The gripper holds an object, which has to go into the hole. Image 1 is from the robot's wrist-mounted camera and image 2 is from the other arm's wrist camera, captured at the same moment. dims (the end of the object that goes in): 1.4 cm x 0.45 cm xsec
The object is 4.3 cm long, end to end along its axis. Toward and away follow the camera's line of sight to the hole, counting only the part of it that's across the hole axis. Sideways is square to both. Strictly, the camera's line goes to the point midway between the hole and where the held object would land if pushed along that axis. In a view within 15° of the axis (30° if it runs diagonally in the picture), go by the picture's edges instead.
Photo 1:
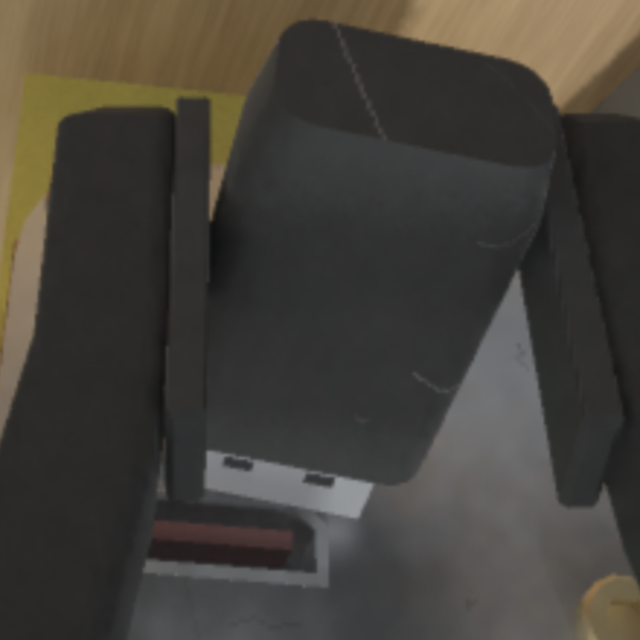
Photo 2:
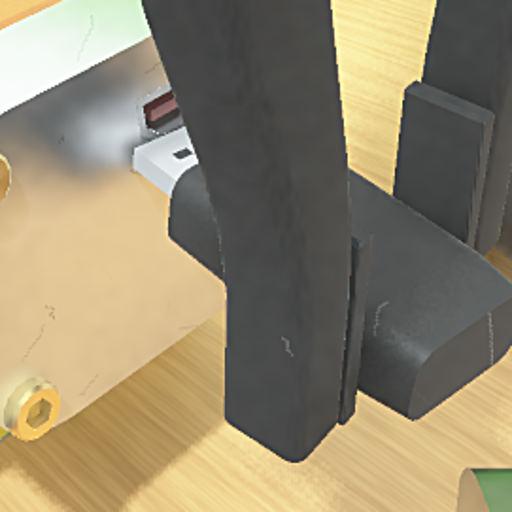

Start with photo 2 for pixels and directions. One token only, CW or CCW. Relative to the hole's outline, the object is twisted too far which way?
CW
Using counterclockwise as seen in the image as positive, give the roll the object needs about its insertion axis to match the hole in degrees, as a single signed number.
5.8
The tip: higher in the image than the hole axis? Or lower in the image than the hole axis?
Lower
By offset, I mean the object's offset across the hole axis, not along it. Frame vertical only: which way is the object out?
Toward the bottom
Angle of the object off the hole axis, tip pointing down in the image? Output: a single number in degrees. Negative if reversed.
-9.9
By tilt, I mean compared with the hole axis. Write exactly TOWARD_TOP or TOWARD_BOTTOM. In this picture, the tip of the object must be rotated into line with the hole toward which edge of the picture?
TOWARD_BOTTOM
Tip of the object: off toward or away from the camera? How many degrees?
Toward, 5.4°
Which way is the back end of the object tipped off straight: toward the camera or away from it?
The back end is tipped away from the camera.
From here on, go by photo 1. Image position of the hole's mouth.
(220, 531)
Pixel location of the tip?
(269, 475)
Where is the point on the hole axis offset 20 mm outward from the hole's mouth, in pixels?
(263, 429)
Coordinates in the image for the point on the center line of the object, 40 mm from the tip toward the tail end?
(403, 123)
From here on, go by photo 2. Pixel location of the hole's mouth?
(190, 98)
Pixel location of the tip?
(177, 143)
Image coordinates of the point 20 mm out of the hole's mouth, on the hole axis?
(317, 149)
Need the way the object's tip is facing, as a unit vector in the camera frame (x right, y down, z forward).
[-0.64, -0.41, 0.64]
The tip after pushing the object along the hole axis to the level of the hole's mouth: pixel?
(173, 141)
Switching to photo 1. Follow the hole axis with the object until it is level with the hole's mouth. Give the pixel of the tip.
(267, 478)
